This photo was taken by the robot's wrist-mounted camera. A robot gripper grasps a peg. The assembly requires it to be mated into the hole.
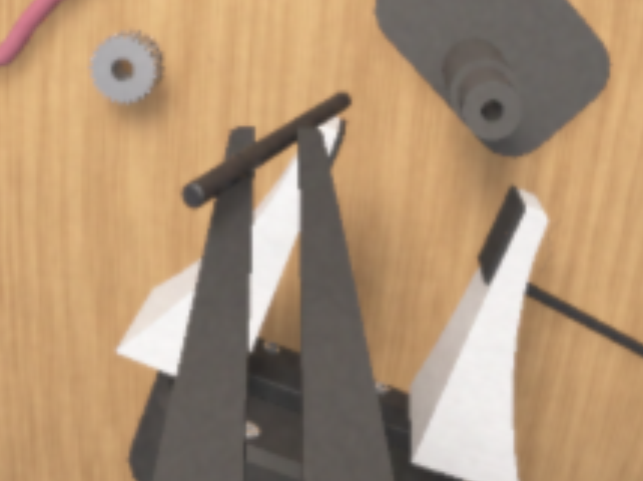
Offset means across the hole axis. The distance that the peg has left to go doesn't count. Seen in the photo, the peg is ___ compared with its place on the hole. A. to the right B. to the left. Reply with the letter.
B
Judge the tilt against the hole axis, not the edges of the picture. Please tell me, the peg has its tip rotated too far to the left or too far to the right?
Too far to the right.
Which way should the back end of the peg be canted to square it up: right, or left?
It should be canted right.
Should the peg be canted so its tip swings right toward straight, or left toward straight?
Left
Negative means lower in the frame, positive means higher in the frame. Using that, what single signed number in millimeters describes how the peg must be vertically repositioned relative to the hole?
-4.9 mm
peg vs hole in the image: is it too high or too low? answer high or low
high
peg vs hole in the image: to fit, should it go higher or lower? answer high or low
low
